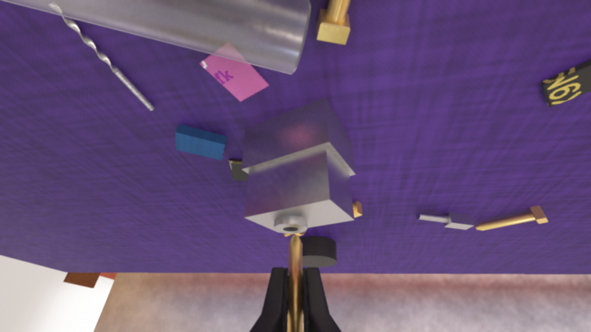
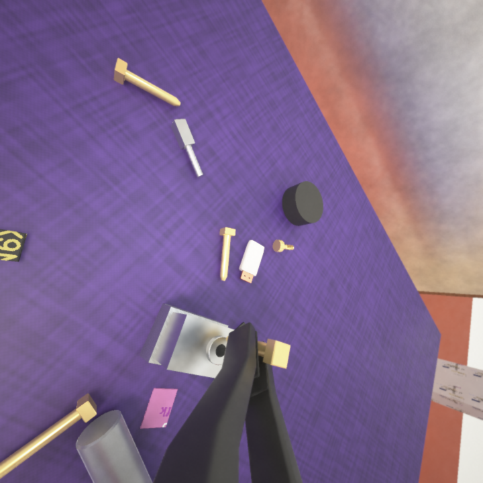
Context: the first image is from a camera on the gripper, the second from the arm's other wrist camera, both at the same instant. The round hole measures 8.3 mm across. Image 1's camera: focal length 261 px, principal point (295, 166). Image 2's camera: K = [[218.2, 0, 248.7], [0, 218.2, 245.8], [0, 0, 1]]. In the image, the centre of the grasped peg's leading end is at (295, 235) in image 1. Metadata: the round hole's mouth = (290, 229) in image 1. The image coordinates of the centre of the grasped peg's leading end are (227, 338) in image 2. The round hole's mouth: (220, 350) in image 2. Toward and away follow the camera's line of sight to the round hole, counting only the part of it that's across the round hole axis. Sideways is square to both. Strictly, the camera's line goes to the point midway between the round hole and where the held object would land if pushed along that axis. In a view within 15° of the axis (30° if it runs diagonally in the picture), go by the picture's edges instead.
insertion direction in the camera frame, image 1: [0.00, -0.87, 0.50]
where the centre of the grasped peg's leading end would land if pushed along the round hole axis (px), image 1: (295, 233)

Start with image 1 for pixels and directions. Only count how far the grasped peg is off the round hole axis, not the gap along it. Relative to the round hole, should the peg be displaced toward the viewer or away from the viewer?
Toward the viewer
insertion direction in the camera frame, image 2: [-0.60, 0.17, 0.78]
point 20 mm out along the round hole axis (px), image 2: (237, 357)

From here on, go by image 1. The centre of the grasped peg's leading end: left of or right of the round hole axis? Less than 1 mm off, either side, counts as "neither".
right

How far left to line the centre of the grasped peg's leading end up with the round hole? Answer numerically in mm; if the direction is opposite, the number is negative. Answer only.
2.7

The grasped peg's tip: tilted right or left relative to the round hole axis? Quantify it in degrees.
0°
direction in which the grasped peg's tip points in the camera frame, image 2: [-0.61, 0.17, 0.78]
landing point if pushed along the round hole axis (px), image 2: (226, 338)
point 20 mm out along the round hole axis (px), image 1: (290, 269)
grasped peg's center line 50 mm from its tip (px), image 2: (278, 353)

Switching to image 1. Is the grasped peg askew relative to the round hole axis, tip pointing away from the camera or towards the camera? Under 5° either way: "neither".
neither

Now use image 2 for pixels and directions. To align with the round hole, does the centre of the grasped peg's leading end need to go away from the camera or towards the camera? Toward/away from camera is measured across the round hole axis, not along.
towards

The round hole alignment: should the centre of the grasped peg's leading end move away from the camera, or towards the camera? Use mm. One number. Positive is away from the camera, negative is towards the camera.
-1.4
